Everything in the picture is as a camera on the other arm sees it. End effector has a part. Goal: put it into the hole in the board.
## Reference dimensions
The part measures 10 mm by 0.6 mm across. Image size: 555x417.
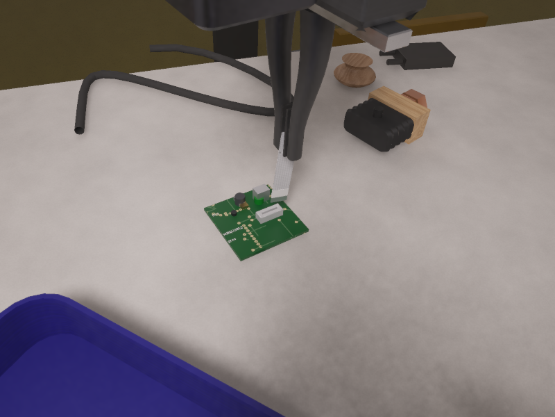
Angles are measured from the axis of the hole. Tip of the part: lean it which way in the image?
Right
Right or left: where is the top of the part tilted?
right
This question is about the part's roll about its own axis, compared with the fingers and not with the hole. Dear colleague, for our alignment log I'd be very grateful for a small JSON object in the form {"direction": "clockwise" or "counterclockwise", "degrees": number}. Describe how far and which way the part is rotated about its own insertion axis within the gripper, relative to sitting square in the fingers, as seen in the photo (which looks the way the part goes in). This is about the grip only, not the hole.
{"direction": "clockwise", "degrees": 15}
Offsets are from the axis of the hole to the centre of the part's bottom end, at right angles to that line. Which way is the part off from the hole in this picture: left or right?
right
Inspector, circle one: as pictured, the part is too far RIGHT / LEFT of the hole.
Right
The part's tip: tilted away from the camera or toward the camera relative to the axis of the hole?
away
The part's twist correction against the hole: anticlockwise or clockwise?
The twist correction is anticlockwise.
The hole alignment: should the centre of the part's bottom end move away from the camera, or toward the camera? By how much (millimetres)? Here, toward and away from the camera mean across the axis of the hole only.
toward, 2.7 mm
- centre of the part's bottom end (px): (278, 201)
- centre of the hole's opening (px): (269, 210)
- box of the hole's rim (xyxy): [261, 206, 277, 214]
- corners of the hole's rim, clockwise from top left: (261, 212), (276, 206), (277, 207), (262, 214)
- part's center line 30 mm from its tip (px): (285, 163)
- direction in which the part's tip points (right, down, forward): [-0.11, 0.66, 0.74]
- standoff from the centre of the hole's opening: 5.3 mm
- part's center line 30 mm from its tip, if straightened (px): (281, 160)
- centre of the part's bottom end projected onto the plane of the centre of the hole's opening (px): (277, 207)
